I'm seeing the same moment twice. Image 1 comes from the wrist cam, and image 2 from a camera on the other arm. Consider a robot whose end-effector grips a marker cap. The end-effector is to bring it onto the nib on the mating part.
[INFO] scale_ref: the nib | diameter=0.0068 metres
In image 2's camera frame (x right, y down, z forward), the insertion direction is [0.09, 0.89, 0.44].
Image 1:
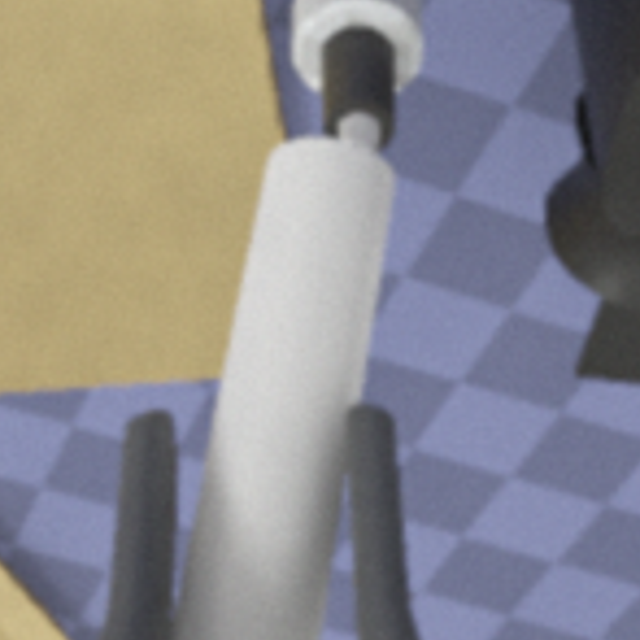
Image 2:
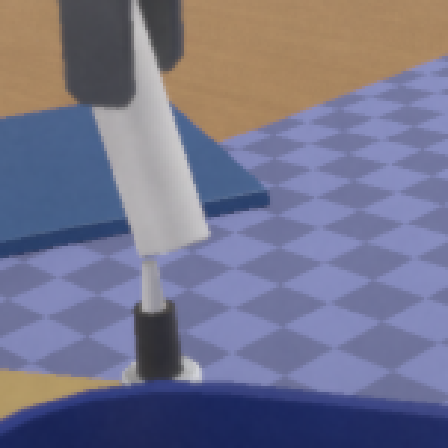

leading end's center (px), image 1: (332, 169)
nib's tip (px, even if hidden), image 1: (359, 183)
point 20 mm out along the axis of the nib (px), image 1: (361, 368)
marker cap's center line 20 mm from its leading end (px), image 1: (288, 403)
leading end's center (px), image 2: (174, 246)
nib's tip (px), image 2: (149, 262)
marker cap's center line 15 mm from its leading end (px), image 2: (142, 142)
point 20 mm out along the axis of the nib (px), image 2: (135, 124)
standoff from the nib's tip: 1.8 mm
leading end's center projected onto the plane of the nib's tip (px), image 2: (175, 258)
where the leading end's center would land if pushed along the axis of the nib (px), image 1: (332, 155)

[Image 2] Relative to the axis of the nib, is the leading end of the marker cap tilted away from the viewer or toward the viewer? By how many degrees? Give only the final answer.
17° toward

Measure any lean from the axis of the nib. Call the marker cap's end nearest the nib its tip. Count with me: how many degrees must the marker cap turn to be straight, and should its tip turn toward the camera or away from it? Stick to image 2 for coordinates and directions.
17 degrees, away from the camera.

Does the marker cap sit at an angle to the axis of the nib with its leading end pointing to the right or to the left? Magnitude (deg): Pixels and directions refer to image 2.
12° right

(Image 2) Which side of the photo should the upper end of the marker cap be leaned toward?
The right.

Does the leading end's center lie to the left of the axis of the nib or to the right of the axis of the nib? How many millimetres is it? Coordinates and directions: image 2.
3.7 mm right

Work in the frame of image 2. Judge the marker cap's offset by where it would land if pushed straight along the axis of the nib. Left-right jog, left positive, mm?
3.7 mm
